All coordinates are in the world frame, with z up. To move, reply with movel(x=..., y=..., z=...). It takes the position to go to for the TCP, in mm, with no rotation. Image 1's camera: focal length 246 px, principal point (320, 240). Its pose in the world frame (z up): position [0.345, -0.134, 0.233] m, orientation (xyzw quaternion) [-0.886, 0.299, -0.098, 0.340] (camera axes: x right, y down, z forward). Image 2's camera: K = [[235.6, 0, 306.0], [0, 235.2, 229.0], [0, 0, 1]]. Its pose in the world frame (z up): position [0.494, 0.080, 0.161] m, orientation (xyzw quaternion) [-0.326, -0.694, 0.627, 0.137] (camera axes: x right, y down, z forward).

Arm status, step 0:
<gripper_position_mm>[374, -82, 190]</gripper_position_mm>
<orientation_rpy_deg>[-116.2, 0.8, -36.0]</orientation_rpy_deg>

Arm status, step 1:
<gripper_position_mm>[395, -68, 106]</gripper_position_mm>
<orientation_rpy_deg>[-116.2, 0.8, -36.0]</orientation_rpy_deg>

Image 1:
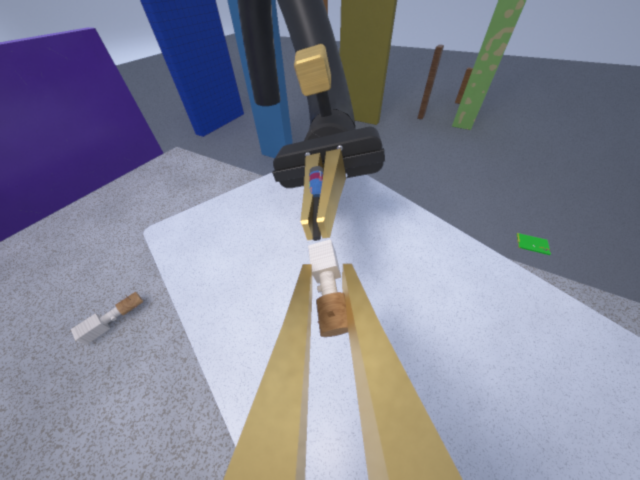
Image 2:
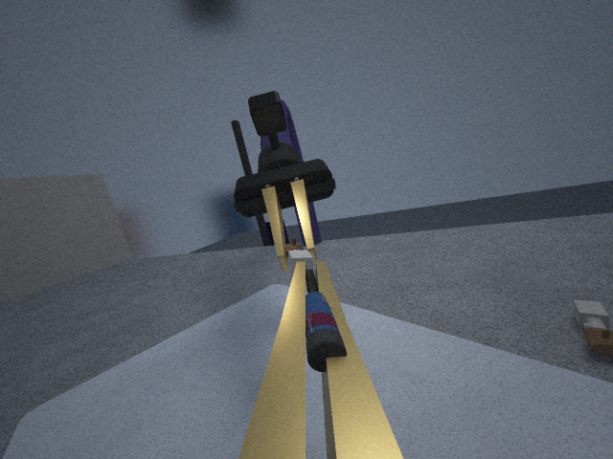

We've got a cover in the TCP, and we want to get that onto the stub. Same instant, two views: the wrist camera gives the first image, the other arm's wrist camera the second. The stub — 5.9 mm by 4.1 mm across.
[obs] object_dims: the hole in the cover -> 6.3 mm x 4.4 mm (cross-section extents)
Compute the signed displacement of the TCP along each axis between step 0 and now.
[21, 14, -84]
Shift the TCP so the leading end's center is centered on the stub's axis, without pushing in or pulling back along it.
movel(x=392, y=-66, z=105)
